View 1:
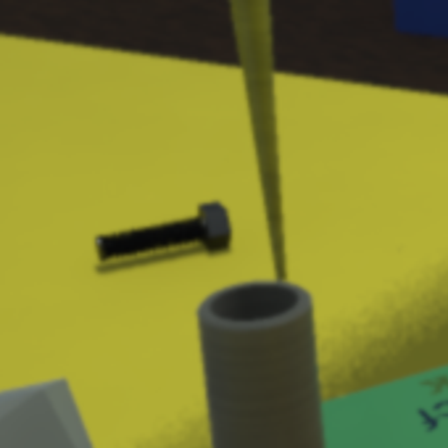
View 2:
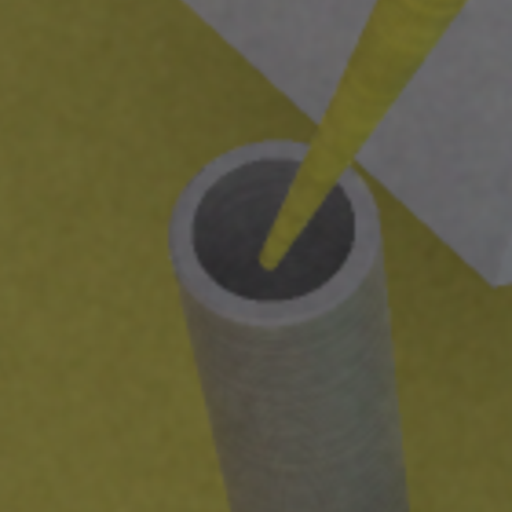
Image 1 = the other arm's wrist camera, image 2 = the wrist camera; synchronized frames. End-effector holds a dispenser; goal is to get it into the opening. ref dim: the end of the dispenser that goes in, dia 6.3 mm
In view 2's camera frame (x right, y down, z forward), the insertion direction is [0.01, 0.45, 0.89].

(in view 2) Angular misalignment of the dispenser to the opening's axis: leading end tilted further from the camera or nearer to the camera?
Further
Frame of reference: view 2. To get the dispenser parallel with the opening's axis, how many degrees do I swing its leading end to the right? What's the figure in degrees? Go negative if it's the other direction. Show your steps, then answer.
Leading end at (268, 259)
20 mm back along its center line: (355, 109)
If it were straight, that would be at (239, 94)
The difference has a component of 112.0 px to the right
At about 17.5 px/mm, that's 112.0 / 17.5 = 6.4 mm
Its upper end leans asin(6.4 / 20) = 19° that way, so its leading end points to the left
Final answer: 19
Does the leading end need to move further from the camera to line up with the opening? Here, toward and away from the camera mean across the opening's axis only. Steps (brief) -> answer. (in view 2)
View 2: leading end at (268, 259), opening at (273, 229)
View 1: leading end at (281, 280), opening at (254, 302)
Let g be the gap along the axis, d the offset away from view 2's camera, and s the offset to the right in view 2
s ≈ -0.7 mm
In view 2 it looks -1.8 mm out along the axis: 0.49 g + 0.87 d = -1.8
In view 1 it looks 2.2 mm out along the axis: 0.91 g - 0.12 d + 0.39 s = 2.2
Solving: g = 2.3 mm, d = -3.4 mm
Final answer: Yes
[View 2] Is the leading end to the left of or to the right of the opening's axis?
Left
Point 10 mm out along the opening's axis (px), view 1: (246, 225)
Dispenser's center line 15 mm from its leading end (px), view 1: (267, 157)
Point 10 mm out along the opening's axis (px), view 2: (260, 150)
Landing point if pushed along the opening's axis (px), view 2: (271, 276)
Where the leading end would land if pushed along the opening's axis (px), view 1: (283, 297)
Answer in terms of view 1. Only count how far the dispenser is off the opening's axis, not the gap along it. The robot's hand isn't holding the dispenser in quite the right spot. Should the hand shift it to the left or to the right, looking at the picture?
It should shift it to the left.
